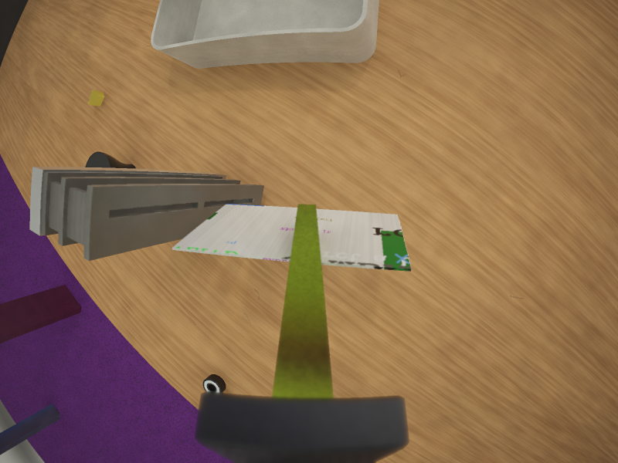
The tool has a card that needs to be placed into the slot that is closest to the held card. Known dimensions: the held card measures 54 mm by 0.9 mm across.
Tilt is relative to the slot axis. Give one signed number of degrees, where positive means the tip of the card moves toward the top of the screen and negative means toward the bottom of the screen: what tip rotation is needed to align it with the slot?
11
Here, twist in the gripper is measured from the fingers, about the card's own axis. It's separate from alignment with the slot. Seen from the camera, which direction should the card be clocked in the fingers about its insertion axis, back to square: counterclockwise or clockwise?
counterclockwise
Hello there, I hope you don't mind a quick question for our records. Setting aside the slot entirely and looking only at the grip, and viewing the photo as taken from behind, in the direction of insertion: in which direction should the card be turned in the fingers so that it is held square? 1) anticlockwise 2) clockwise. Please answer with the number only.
1
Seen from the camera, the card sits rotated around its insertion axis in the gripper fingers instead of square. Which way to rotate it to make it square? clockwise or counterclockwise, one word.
counterclockwise
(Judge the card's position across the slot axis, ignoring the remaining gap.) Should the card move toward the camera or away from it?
toward
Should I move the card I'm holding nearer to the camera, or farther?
I should move it nearer.
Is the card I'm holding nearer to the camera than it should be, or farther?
It's farther than it should be.
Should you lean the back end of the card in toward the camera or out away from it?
toward
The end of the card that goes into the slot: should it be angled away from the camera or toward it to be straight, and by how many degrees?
Away from the camera, 5°
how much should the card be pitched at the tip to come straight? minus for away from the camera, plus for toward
-5°
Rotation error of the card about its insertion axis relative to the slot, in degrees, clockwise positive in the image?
-14
